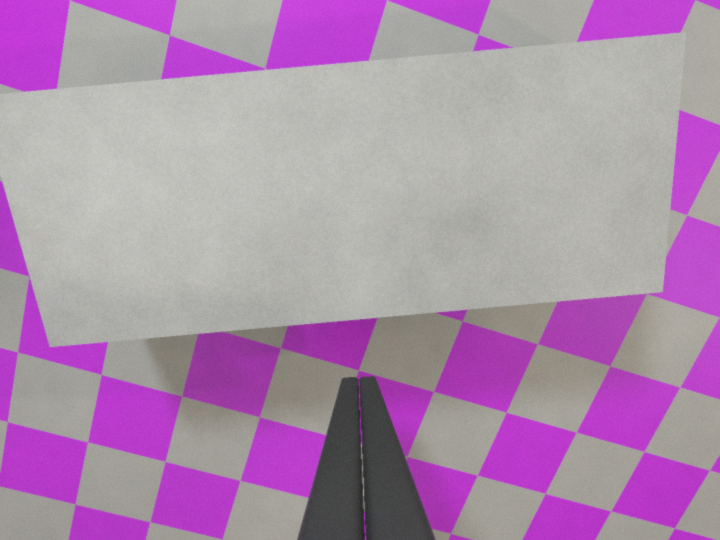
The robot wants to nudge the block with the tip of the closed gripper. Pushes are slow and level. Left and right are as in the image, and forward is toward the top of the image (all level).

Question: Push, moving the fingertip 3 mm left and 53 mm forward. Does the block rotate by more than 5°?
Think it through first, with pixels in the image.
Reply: The push goes from (359, 393) to (349, 216).
In the image, it goes mostly up.
The center of mass is at (345, 192).
The push's line passes through the center of mass.
Pushing up, through the center of mass, slides it with almost no turn.
Answer: No.

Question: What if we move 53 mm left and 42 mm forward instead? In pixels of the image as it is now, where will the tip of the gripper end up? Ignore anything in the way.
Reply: (167, 259)

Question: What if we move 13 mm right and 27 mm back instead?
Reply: (400, 470)

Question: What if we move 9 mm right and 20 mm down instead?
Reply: (384, 362)

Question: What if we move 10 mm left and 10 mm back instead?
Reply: (326, 423)

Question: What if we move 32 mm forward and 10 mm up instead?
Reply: (360, 304)
